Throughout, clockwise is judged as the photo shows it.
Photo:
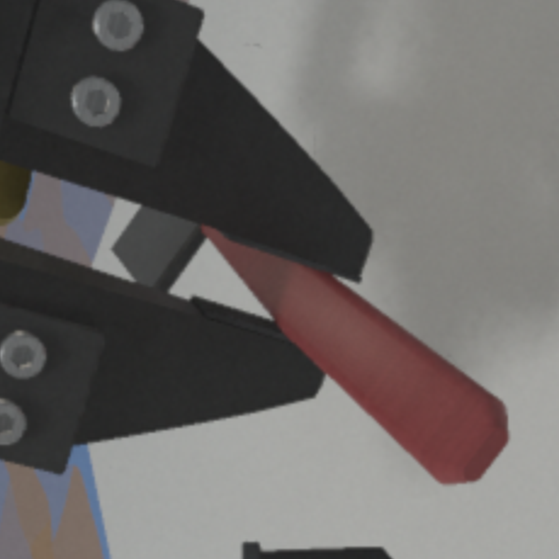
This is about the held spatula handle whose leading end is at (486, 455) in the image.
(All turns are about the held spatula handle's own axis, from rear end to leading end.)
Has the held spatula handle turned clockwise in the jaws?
Yes

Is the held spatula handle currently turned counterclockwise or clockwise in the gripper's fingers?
Clockwise
